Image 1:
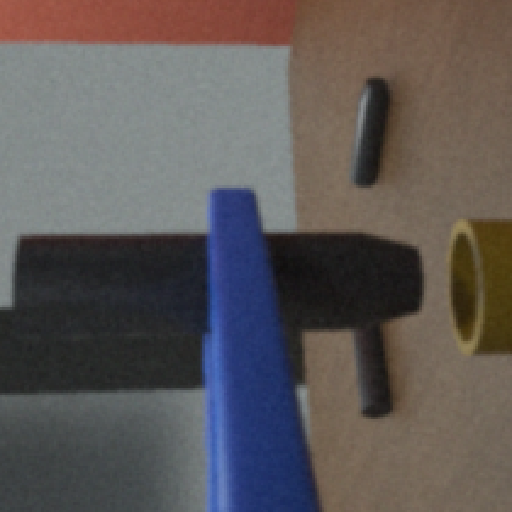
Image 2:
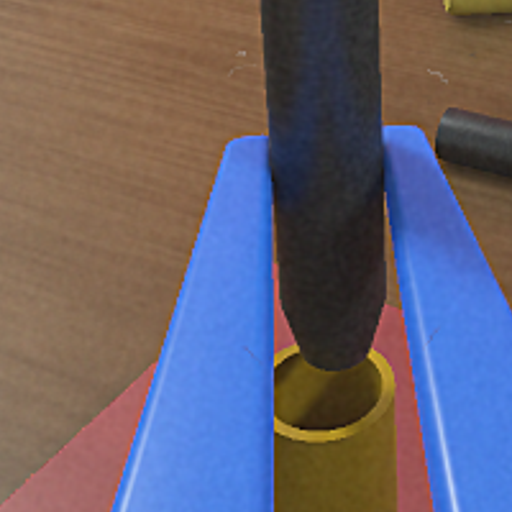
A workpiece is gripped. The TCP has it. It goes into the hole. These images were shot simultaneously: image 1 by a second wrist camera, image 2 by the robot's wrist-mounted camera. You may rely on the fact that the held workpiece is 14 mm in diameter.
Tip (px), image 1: [416, 279]
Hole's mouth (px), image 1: [463, 286]
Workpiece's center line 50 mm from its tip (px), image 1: [63, 285]
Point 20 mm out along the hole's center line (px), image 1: [329, 289]
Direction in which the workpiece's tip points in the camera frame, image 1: [0.99, 0.01, 0.14]
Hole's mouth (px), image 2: [323, 386]
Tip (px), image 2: [335, 345]
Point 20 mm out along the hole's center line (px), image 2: [317, 265]
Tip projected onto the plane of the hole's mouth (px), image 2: [337, 389]
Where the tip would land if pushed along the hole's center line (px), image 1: [466, 278]
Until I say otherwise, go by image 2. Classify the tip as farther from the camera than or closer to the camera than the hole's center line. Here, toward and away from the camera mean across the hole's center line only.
Closer
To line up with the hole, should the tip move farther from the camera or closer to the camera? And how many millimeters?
Farther, 0.8 mm
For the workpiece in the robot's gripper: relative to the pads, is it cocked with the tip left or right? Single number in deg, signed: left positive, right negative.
0
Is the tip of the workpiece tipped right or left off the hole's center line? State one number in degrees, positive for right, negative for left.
0
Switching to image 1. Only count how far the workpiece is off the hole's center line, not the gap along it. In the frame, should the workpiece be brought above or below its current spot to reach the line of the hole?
Below
